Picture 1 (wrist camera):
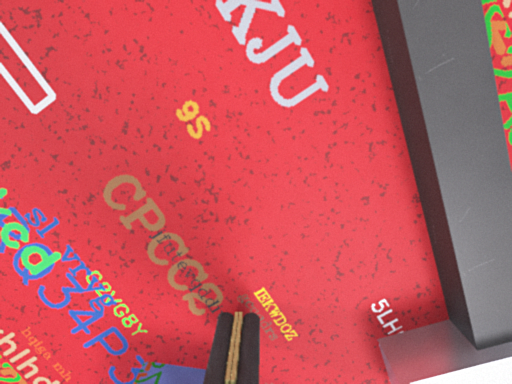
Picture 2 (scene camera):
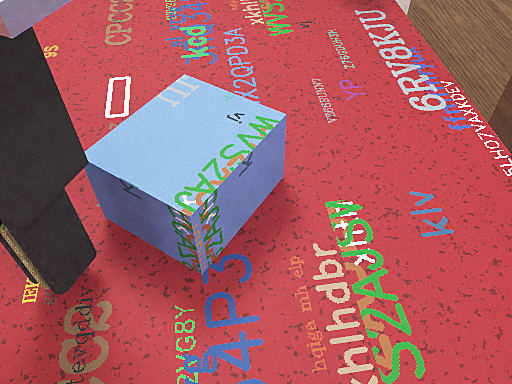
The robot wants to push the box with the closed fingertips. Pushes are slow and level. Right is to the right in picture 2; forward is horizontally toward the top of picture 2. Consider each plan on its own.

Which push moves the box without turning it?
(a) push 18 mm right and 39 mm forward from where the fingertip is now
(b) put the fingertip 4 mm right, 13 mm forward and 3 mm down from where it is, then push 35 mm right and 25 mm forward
(b)

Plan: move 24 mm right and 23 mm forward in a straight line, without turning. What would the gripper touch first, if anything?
The box

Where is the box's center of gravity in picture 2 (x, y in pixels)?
(192, 167)
